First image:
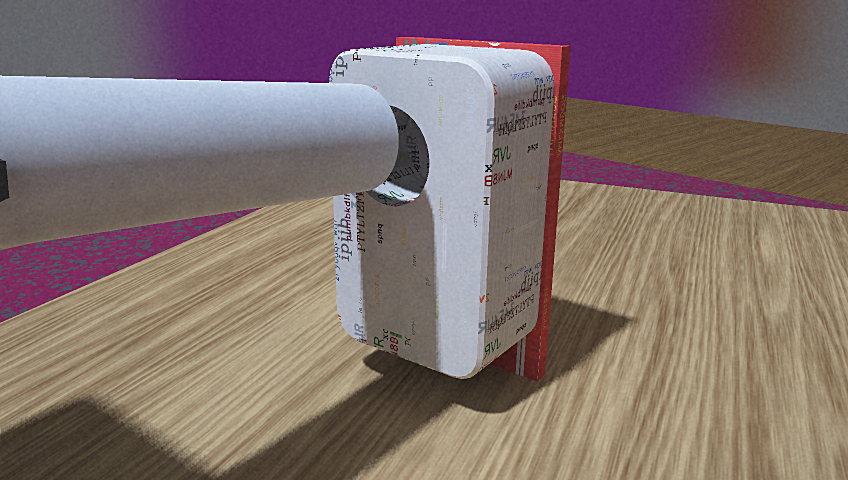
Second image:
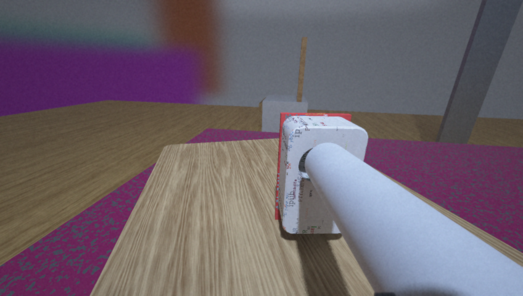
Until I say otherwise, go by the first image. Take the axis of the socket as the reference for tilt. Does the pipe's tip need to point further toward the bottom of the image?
No
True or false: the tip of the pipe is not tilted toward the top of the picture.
True
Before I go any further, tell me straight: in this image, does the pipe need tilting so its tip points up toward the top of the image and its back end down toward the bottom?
Yes
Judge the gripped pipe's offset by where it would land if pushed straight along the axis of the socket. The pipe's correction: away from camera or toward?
Away from the camera.
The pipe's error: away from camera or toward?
Toward the camera.
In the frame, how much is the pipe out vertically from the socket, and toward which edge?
6.7 mm, toward the top edge
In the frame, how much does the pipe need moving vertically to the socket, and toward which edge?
6.7 mm, toward the bottom edge
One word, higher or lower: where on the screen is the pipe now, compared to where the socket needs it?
higher
